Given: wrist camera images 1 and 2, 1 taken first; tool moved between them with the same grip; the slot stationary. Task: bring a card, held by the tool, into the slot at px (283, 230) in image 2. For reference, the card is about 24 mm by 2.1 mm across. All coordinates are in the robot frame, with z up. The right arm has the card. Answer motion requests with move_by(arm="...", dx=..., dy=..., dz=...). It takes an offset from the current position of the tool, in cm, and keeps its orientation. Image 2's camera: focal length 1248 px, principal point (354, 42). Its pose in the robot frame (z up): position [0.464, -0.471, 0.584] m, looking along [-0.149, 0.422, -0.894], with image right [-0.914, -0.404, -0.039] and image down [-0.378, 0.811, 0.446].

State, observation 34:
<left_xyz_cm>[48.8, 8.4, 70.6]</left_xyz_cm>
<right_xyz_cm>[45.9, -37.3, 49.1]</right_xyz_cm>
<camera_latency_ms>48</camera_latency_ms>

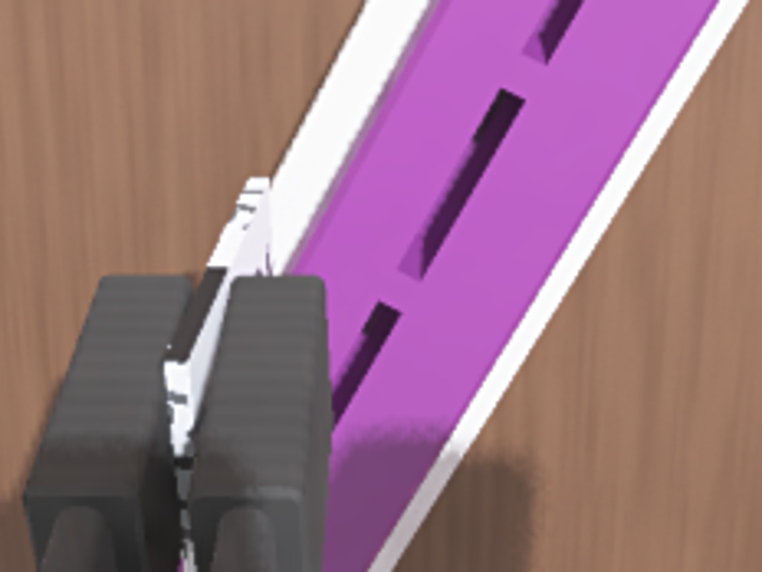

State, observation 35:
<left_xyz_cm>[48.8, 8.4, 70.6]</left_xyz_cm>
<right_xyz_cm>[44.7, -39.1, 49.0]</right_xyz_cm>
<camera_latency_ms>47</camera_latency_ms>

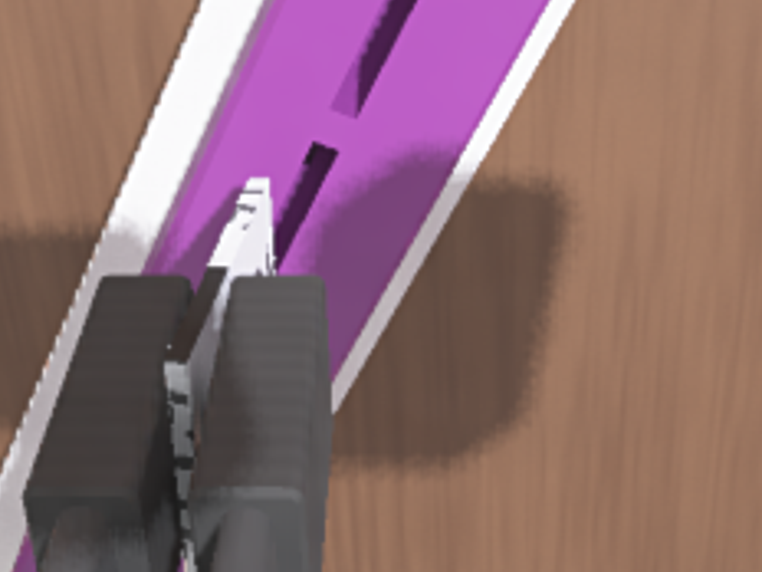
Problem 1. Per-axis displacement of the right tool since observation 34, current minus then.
[-1.2, -1.8, -0.1]
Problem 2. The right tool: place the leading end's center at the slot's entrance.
move_by(arm="right", dx=-0.1, dy=-0.1, dz=-0.8)
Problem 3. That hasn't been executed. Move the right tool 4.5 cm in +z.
move_by(arm="right", dx=0.0, dy=0.0, dz=4.5)
